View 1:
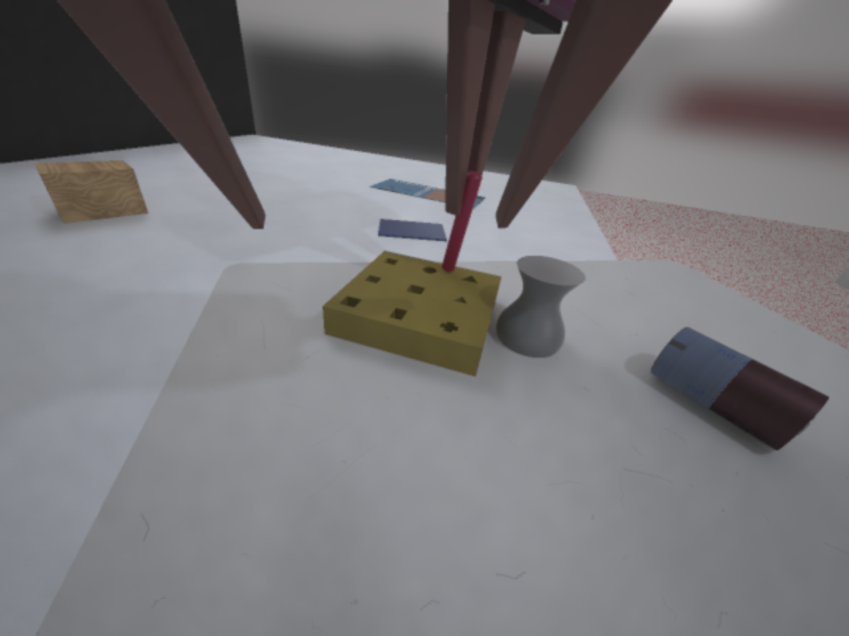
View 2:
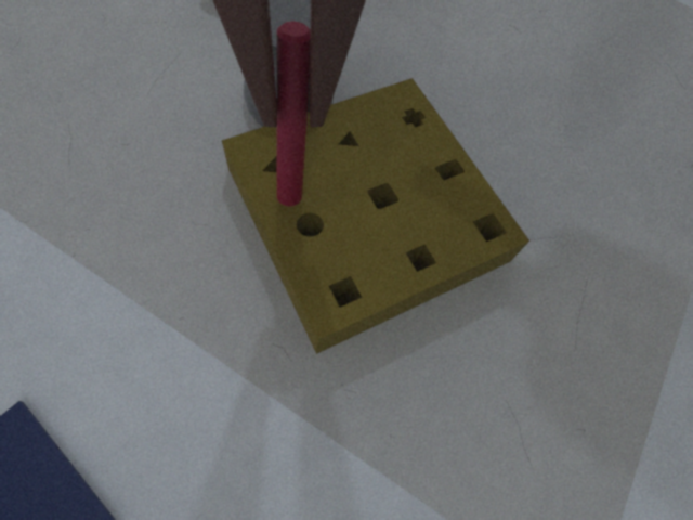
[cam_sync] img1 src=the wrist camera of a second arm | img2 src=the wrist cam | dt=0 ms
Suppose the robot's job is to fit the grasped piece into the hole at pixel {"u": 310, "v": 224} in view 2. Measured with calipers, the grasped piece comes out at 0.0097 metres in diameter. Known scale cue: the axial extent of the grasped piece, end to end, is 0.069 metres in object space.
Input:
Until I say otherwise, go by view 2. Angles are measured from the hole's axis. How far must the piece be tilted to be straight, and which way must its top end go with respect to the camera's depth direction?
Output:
9.4 degrees, top end toward the camera

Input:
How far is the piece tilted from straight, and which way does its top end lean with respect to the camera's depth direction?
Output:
9.4 degrees, top end away from the camera

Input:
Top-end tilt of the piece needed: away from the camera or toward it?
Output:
The top end needs tilting 9.4° toward the camera.

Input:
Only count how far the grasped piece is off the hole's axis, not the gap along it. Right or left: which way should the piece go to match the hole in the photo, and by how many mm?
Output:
Right, 7.7 mm

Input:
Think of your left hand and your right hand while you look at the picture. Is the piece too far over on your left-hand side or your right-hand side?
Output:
It's too far over on the left-hand side.

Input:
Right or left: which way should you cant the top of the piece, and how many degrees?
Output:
Left, 2.9 degrees

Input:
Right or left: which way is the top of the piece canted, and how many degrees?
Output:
Right, 2.9 degrees

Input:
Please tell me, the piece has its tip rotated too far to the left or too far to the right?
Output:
Too far to the left.

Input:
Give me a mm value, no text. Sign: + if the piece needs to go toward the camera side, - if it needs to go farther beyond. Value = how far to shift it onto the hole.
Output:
10.2
